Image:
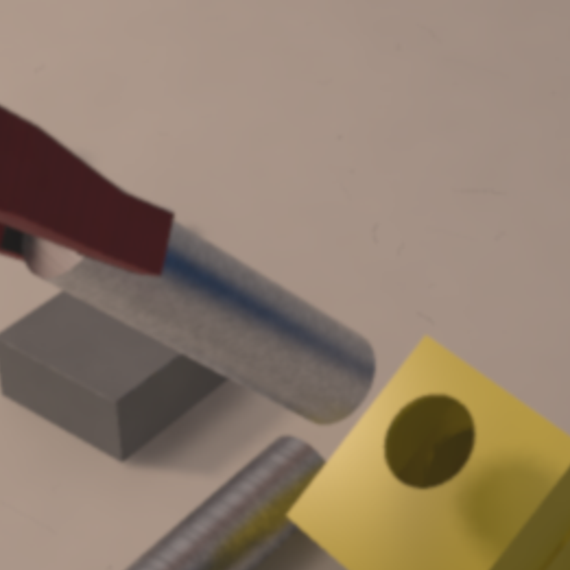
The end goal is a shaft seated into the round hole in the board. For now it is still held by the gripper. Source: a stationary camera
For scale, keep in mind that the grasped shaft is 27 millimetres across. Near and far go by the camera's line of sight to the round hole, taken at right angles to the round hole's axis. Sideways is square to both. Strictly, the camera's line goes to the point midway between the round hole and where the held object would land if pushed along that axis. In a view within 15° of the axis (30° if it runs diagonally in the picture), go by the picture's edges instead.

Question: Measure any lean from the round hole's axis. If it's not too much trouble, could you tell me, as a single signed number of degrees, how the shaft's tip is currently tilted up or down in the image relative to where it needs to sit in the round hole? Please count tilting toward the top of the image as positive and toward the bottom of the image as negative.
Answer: +5.5°
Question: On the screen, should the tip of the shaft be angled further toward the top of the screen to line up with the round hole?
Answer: No
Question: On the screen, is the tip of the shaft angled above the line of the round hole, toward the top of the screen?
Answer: Yes
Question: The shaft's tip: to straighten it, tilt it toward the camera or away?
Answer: Away, by 7.1°.
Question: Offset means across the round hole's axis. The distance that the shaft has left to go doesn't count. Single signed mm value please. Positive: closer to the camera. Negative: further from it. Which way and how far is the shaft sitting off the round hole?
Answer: -6
